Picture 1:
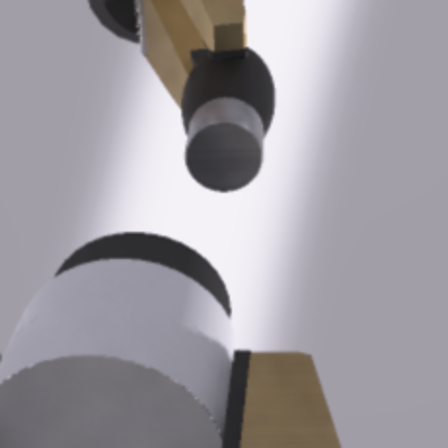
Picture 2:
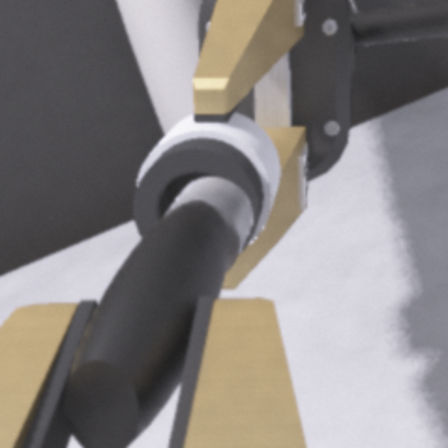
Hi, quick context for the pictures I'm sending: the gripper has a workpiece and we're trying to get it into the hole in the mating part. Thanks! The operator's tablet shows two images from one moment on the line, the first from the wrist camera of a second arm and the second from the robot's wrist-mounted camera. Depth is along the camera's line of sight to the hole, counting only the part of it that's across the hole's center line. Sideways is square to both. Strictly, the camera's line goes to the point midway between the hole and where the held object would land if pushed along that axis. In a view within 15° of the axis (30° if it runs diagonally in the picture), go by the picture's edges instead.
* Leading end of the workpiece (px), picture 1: (224, 158)
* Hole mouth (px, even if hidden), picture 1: (140, 310)
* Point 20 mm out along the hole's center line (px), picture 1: (164, 227)
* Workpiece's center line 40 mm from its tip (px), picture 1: (230, 75)
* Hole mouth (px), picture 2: (195, 210)
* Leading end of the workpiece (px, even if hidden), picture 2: (214, 213)
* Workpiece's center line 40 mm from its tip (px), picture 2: (130, 358)
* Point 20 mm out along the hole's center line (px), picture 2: (172, 251)
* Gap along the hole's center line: 26.4 mm
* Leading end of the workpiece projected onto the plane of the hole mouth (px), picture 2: (239, 164)
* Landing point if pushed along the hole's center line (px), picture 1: (204, 254)
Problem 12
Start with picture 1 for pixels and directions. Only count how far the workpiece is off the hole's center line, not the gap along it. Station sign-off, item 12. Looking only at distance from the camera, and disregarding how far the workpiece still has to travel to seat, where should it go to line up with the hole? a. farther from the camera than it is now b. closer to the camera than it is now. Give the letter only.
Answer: a
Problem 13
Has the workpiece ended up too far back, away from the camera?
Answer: No
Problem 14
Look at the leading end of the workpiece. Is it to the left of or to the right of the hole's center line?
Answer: Right
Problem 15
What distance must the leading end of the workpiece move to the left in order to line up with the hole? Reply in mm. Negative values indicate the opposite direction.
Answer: 6.3
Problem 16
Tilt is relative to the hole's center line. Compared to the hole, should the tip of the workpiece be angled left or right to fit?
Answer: Left.
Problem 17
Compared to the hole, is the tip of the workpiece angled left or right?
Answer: Right.
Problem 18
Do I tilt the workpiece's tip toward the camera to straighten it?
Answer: No.
